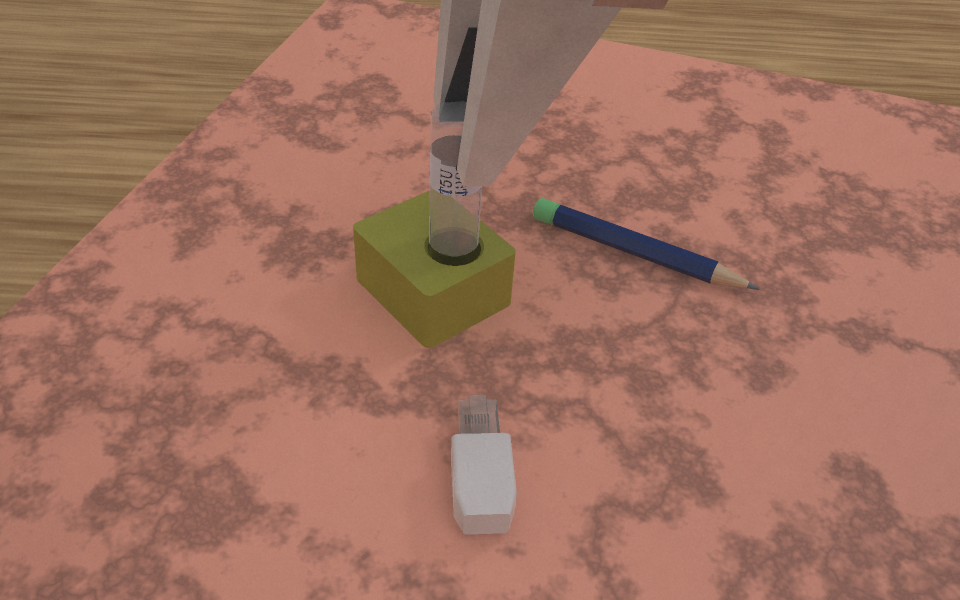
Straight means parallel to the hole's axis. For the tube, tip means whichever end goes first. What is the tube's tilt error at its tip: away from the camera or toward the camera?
The tip is off by 4° toward the camera.
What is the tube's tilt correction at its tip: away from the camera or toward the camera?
The tip needs 4° away from the camera.
